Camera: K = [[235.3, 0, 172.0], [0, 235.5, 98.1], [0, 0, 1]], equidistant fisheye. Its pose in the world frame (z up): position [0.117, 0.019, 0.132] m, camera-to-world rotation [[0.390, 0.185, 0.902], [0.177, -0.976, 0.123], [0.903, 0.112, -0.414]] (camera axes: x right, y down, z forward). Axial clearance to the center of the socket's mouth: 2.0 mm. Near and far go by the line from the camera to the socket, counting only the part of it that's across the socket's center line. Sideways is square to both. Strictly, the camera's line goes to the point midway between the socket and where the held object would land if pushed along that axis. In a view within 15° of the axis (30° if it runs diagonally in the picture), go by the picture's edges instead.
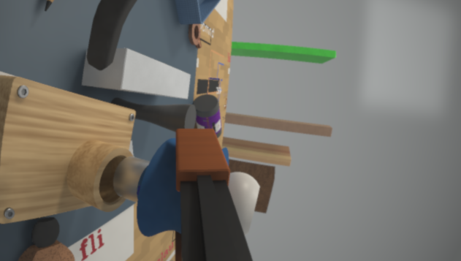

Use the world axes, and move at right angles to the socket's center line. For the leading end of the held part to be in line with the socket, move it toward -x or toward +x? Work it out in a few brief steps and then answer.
Move toward the bottom of the picture ≈ 3.9 mm, along [-0.29, -0.96, 0.00]
Move further from the camera ≈ -4.1 mm, along [0.96, -0.29, 0.00]
x: 3.9 × -0.29 + -4.1 × 0.96 = -5.1 mm
Answer: -x
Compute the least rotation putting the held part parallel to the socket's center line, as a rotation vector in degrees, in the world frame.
[0, 0, 0]
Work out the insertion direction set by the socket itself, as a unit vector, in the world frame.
[0.00, 0.00, -1.00]
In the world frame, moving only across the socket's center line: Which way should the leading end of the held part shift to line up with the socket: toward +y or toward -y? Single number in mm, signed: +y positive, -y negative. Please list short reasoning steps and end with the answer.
Move toward the bottom of the picture ≈ 3.9 mm, along [-0.29, -0.96, 0.00]
Move further from the camera ≈ -4.1 mm, along [0.96, -0.29, 0.00]
y: 3.9 × -0.96 + -4.1 × -0.29 = -2.6 mm
Answer: -2.6
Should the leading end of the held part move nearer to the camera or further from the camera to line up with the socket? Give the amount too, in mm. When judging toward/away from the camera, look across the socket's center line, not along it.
nearer, 4.1 mm
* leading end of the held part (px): [125, 176]
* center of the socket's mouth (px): [116, 180]
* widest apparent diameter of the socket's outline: 48 px
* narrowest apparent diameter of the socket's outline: 27 px
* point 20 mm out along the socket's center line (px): [148, 191]
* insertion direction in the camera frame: [-0.90, -0.11, 0.41]
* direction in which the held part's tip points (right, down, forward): [-0.90, -0.11, 0.41]
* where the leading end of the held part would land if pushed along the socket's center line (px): [122, 175]
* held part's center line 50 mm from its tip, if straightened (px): [214, 201]
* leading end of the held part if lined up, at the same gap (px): [119, 181]
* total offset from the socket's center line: 5.7 mm
